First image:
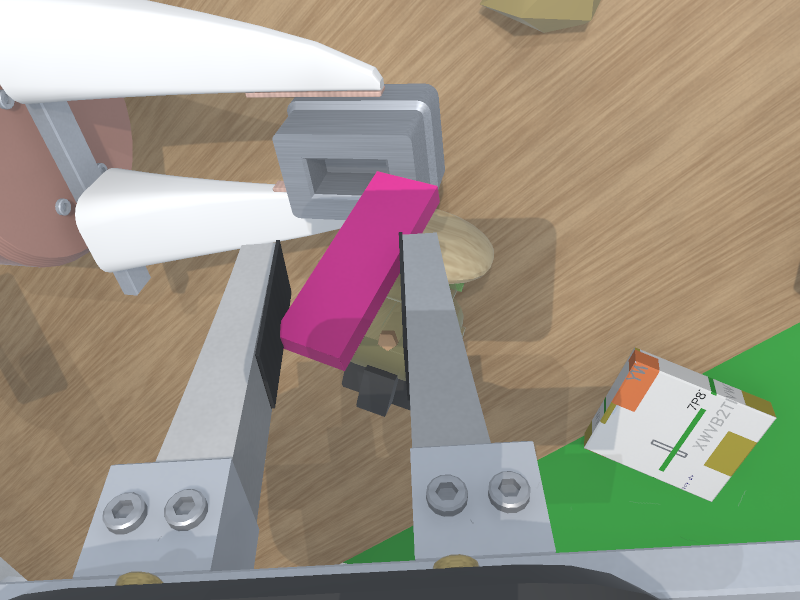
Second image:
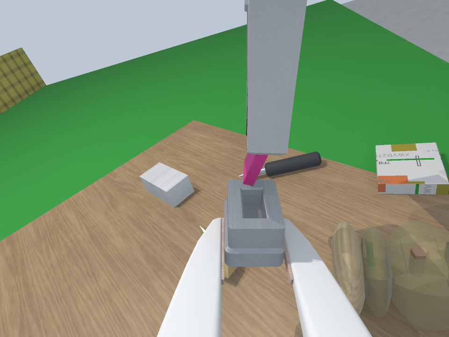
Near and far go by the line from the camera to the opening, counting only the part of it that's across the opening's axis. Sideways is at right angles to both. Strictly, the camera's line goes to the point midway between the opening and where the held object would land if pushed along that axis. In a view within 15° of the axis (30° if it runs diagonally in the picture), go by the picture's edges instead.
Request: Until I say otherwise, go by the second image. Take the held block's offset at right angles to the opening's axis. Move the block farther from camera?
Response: No
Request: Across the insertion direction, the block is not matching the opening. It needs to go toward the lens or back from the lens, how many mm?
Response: Toward the lens, 15.7 mm.
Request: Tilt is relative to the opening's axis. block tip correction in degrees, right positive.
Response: 14
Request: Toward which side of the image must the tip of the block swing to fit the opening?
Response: Right
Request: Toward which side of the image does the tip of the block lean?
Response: Left
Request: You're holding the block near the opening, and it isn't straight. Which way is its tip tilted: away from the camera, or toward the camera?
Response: away
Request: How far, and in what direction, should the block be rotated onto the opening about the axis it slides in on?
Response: 4 degrees counterclockwise
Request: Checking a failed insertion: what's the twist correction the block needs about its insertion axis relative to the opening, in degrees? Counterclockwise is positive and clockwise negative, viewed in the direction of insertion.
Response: 4°
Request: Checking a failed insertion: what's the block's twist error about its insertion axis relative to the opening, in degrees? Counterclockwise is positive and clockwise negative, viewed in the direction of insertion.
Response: -4°
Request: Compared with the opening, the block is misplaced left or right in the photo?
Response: Left
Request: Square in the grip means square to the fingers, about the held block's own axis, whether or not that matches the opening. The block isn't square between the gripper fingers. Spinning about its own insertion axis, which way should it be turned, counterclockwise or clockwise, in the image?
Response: clockwise
